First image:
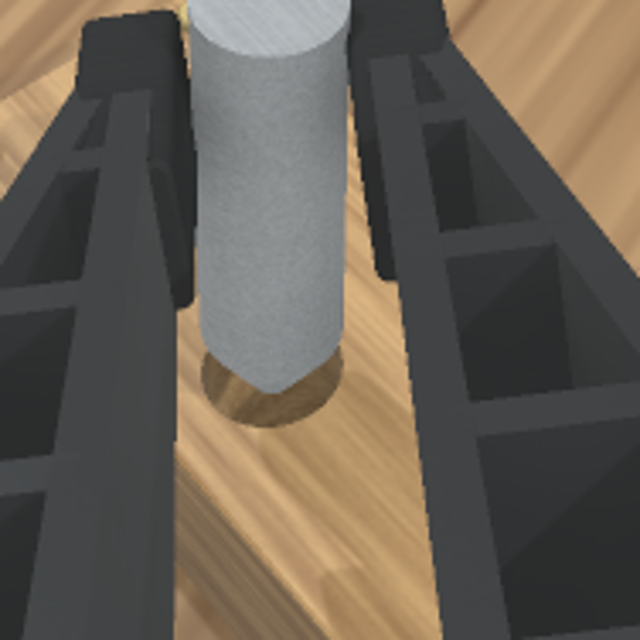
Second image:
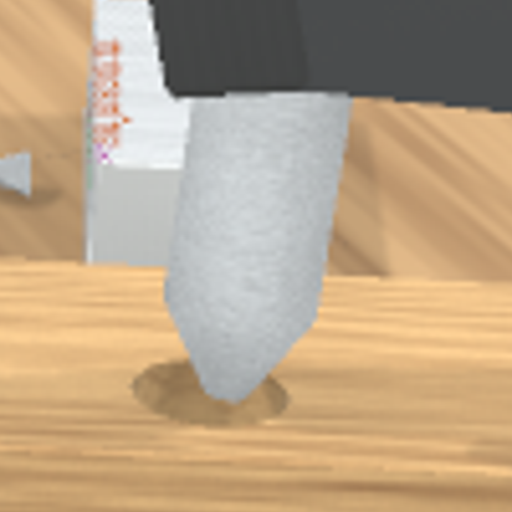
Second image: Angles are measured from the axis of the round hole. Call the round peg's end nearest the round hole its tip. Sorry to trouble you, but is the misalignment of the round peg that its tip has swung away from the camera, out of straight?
No

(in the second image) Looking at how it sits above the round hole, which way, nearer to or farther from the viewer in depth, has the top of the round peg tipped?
Away from the viewer

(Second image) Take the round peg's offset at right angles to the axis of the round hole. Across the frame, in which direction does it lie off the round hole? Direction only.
right

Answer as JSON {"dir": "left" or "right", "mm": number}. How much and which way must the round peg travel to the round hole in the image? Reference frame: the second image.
{"dir": "left", "mm": 1}

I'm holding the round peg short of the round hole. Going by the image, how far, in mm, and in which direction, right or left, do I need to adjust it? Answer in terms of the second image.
1 mm, left

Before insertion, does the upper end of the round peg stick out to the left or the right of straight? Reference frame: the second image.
right

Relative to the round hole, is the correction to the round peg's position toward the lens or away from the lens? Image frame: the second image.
Away from the lens

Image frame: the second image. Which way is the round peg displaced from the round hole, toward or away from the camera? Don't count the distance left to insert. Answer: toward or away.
toward
